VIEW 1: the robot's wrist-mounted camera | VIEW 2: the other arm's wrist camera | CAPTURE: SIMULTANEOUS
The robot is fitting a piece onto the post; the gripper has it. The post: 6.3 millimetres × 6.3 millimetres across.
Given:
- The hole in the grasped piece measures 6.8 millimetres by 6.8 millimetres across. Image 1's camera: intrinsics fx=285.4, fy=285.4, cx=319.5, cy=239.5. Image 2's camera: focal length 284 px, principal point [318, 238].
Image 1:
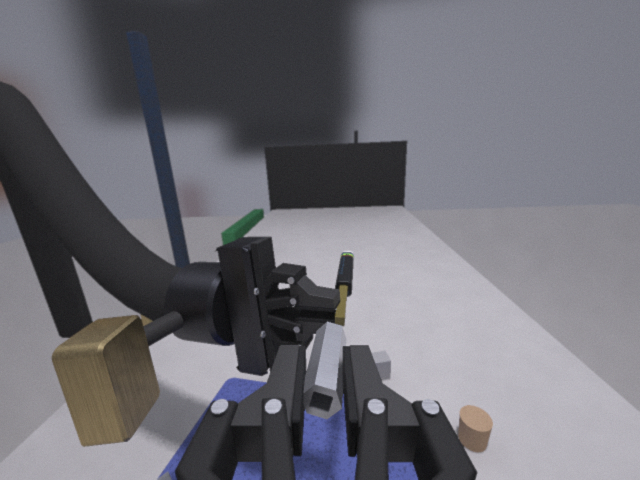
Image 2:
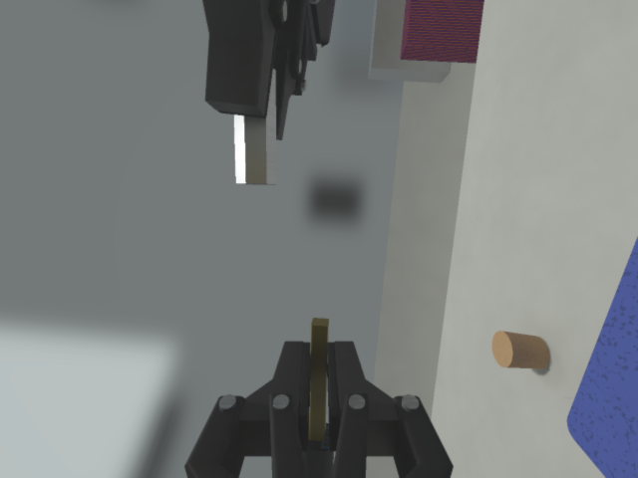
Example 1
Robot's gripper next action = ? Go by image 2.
Twist the piece 13 degrees counterclockwise, as seen from its rear end. Shift the piece 24 mm right and 4 mm to the near side. Then guide it straight on.
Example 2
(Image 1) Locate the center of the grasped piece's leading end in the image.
[331, 334]
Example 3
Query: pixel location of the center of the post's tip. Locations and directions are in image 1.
[339, 321]
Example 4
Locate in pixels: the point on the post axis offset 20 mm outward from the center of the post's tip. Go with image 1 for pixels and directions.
[337, 340]
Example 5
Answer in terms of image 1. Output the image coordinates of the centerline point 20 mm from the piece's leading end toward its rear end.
[326, 364]
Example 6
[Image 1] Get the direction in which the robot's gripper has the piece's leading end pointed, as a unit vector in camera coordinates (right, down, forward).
[0.13, -0.25, 0.96]
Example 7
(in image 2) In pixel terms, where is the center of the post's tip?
[320, 321]
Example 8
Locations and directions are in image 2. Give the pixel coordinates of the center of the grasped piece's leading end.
[256, 184]
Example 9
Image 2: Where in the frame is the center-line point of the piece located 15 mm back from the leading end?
[255, 140]
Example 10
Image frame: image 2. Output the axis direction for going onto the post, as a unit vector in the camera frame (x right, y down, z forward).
[-0.02, 0.98, 0.18]
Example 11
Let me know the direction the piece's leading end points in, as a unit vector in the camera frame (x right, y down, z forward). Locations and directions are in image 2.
[-0.02, 0.98, 0.18]
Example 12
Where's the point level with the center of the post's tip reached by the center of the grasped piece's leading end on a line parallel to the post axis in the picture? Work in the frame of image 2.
[259, 319]
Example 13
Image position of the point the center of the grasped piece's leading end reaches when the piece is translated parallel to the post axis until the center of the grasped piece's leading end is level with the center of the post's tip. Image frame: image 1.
[338, 287]
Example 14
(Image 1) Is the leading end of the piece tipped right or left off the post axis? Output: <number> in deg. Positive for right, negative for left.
0
